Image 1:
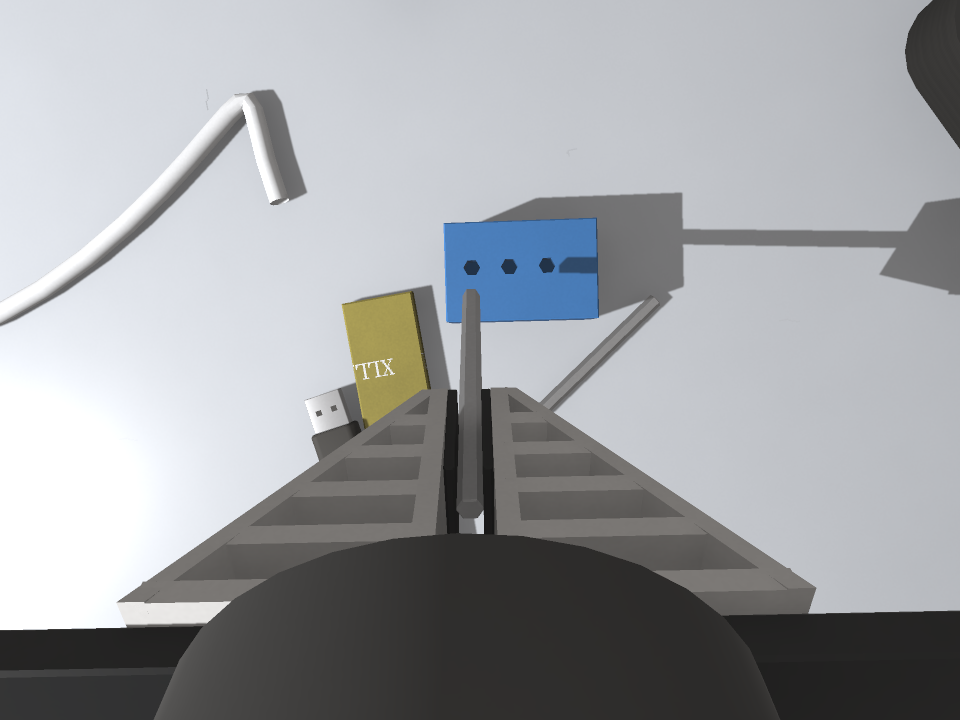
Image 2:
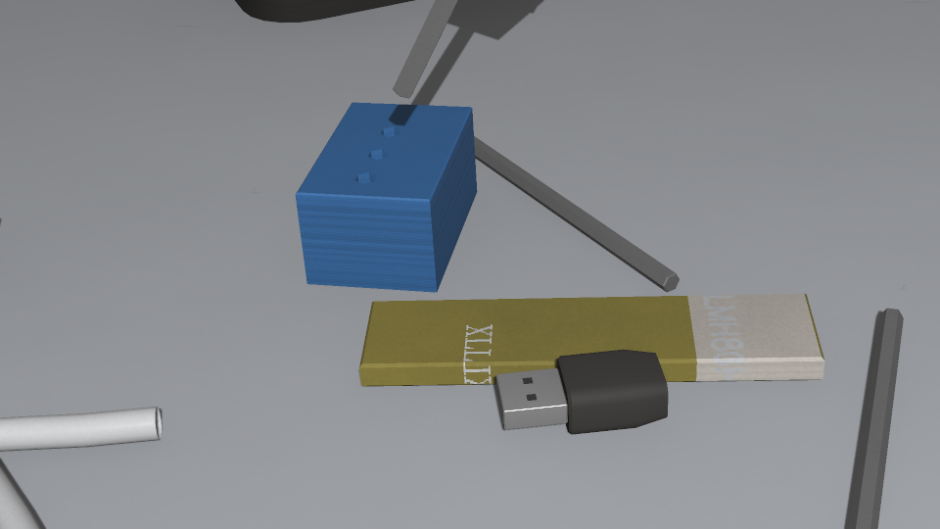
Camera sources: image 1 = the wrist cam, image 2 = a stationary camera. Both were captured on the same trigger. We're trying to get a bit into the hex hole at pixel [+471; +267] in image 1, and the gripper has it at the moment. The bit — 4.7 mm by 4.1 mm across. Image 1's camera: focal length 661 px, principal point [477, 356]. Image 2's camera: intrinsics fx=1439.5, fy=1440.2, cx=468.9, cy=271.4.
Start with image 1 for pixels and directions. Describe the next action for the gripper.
Swing the bit's top 3° left and 28° up in the image, pivoting on its leading end. Shift the bit 0.10 cm left and 0.95 cm up in the image. Then slide it straight in.
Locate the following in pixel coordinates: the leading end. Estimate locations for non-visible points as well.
[471, 295]
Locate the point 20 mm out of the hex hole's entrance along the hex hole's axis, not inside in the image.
[467, 260]
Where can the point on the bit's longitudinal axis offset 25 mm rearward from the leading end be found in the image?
[470, 339]
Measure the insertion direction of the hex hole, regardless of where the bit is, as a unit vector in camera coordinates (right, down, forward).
[0.05, -0.03, 1.00]
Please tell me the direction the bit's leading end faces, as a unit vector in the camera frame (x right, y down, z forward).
[-0.01, -0.49, 0.87]
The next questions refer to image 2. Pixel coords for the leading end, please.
[401, 92]
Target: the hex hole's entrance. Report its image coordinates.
[366, 178]
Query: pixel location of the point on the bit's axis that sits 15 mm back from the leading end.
[430, 33]
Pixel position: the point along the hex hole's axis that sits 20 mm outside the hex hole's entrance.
[357, 94]
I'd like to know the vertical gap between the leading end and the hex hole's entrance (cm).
2.04
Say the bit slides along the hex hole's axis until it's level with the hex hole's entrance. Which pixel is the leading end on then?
[409, 178]
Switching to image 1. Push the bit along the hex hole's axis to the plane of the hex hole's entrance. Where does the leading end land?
[474, 299]
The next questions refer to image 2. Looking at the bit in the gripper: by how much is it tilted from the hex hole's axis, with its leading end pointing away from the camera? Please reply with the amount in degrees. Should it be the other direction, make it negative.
7
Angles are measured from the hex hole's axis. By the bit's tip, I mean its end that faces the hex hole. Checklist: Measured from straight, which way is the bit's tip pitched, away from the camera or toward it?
The tip is pitched 7° away from the camera.
